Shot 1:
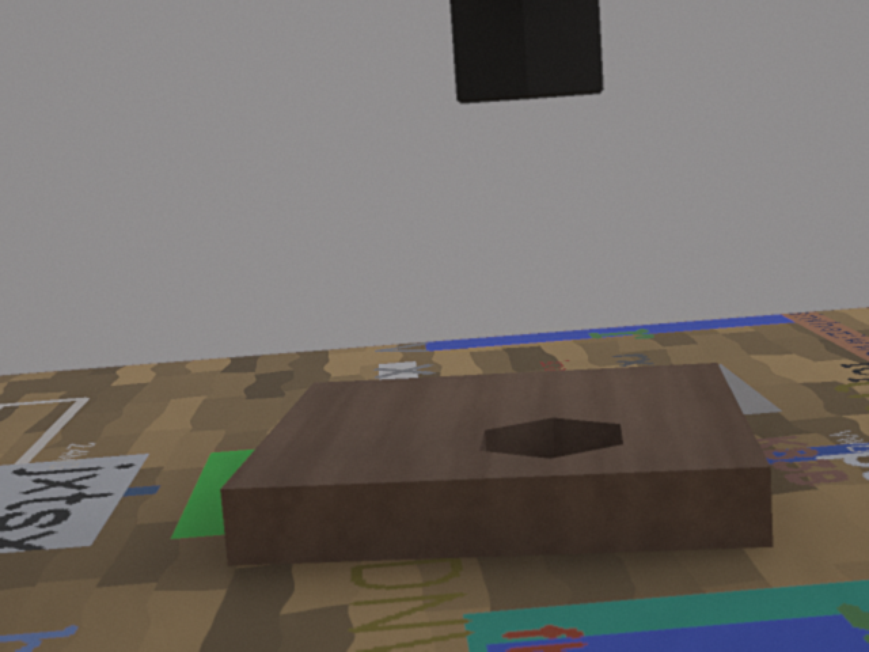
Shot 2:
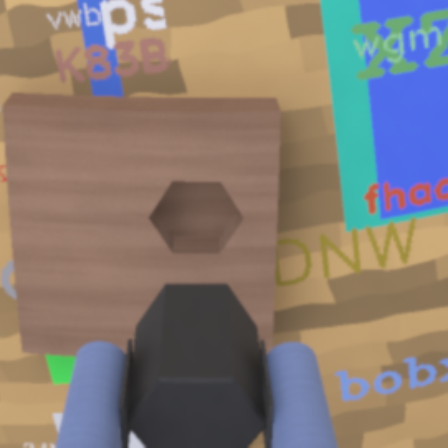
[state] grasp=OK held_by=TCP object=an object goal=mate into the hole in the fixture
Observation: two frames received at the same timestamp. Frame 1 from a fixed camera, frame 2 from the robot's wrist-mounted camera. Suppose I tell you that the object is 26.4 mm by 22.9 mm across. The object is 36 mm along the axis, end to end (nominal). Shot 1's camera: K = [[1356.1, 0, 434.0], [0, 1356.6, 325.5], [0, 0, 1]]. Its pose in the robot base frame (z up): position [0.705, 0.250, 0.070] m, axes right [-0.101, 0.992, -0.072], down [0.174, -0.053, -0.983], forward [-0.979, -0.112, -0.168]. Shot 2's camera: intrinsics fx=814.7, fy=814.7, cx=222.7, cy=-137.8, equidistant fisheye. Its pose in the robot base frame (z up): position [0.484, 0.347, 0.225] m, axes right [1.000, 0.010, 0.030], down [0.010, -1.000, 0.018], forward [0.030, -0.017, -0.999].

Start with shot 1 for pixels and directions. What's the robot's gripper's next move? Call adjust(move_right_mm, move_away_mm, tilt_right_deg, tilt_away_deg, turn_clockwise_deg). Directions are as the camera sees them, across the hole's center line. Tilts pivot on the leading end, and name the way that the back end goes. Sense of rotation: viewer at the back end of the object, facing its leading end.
adjust(0.1, 0.1, 0, 0, 0)
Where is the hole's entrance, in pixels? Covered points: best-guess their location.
[551, 437]
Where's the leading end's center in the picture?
[531, 98]
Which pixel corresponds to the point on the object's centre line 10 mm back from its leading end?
[527, 35]
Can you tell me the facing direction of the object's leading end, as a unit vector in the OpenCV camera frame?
[0.07, 0.98, 0.17]
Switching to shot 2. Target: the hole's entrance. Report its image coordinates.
[196, 218]
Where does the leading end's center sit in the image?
[196, 325]
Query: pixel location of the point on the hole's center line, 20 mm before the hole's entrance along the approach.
[196, 251]
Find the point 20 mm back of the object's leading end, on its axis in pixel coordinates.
[196, 377]
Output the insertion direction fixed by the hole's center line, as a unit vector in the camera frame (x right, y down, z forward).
[-0.03, -0.02, 1.00]
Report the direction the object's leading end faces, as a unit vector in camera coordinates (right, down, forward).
[-0.03, -0.02, 1.00]
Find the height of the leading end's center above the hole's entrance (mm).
55.8
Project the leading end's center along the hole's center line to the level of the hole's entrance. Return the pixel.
[196, 218]
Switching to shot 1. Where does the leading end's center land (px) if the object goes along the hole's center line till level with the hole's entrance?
[551, 437]
